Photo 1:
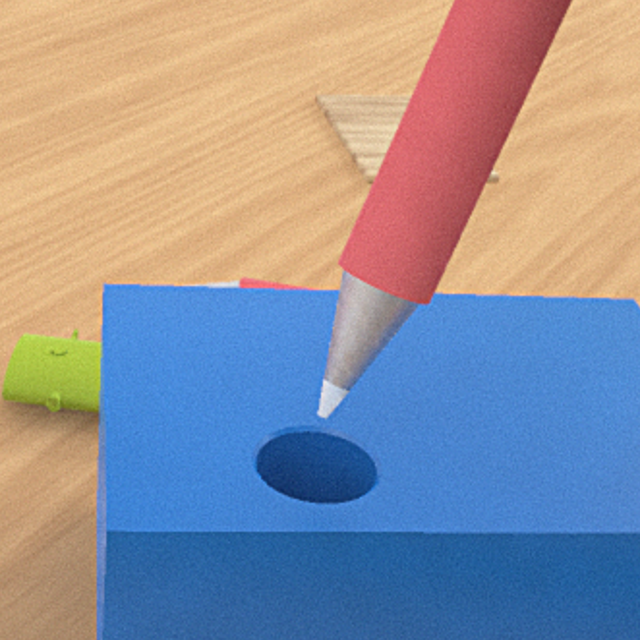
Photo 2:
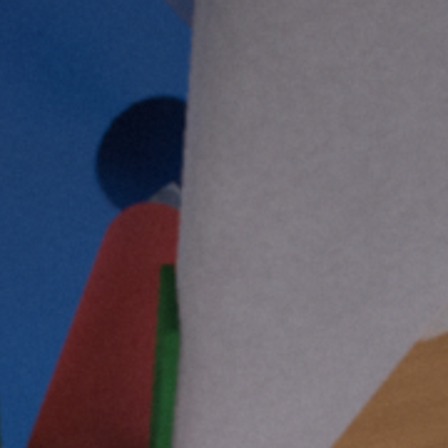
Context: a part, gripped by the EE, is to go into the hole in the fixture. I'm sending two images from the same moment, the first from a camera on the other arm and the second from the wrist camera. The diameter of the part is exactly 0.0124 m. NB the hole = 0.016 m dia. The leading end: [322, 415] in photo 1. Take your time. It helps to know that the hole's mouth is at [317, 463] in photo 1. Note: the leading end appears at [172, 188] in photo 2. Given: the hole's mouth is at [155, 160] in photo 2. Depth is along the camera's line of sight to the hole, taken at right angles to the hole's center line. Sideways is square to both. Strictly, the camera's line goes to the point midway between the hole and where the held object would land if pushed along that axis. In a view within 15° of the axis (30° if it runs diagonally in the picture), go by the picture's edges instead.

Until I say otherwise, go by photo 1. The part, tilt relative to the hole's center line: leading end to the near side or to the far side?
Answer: near side
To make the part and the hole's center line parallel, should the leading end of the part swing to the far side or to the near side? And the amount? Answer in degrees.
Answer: 17° to the far side
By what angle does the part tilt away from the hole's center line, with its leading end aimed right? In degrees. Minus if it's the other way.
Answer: -16
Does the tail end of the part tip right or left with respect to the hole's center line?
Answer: right
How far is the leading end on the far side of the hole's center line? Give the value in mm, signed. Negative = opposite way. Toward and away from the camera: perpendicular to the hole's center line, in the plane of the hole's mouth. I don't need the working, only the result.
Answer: 0
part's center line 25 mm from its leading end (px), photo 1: [404, 236]
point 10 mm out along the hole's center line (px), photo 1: [326, 399]
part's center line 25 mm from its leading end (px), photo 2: [145, 279]
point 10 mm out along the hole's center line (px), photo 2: [175, 197]
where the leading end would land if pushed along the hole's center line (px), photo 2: [157, 160]
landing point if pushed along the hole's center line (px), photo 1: [315, 464]
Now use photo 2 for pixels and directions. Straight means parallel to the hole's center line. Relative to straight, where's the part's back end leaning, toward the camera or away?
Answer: It's leaning toward the camera.
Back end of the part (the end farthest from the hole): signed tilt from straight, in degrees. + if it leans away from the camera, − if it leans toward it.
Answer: -16°
